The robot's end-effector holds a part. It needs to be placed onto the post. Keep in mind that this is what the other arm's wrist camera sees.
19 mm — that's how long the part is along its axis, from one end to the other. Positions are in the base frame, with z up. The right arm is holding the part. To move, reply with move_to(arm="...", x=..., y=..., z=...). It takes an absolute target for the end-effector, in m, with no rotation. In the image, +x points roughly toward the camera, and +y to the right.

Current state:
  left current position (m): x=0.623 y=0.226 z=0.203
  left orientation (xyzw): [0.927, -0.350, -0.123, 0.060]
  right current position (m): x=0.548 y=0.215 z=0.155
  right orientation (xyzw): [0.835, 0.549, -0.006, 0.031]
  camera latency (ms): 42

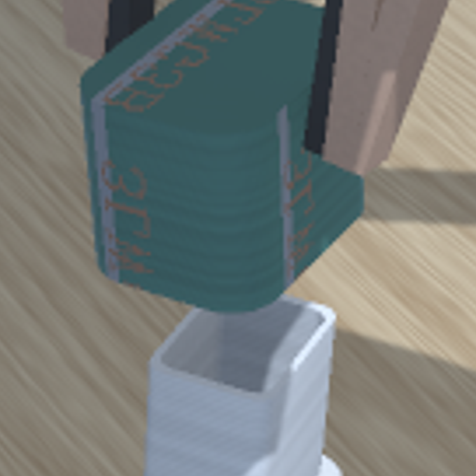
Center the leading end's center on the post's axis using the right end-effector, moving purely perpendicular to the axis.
move_to(arm="right", x=0.547, y=0.217, z=0.155)
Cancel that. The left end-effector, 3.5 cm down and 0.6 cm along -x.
move_to(arm="left", x=0.617, y=0.226, z=0.168)
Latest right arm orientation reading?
[0.835, 0.549, -0.006, 0.031]
